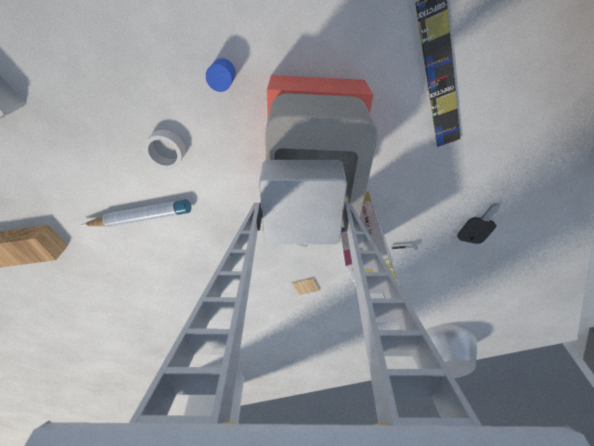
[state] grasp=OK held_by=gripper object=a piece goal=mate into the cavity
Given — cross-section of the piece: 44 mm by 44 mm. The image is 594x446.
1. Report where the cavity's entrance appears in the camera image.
(313, 185)
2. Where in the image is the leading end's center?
(302, 192)
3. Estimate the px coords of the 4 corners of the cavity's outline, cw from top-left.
(274, 147), (359, 151), (346, 218), (274, 215)
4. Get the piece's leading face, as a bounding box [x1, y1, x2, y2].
[263, 160, 341, 221]
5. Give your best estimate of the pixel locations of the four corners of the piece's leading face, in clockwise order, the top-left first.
(263, 160), (341, 160), (335, 221), (268, 220)
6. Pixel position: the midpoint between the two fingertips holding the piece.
(302, 207)
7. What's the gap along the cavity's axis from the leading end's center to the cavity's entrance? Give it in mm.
4.6 mm
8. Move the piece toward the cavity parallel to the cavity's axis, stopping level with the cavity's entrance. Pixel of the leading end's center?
(302, 188)
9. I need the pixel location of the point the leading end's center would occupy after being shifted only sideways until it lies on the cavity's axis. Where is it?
(314, 190)
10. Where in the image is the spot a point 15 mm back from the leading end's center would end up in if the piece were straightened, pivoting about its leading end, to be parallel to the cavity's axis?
(302, 208)
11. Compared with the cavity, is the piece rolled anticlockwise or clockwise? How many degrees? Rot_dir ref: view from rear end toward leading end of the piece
Anticlockwise, 2°
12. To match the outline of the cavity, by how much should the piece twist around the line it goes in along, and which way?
Clockwise, 2°.
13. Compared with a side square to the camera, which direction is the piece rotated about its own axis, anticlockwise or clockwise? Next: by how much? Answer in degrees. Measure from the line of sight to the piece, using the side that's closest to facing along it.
Clockwise, 1°
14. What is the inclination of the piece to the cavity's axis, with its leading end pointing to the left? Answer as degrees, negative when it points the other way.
0
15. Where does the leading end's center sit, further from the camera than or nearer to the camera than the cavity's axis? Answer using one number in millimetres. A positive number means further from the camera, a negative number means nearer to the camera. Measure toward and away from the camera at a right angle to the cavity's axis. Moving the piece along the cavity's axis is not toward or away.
1.6
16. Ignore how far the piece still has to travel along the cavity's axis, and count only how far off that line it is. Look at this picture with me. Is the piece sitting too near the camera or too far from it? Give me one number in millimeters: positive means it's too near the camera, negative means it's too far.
-1.6 mm
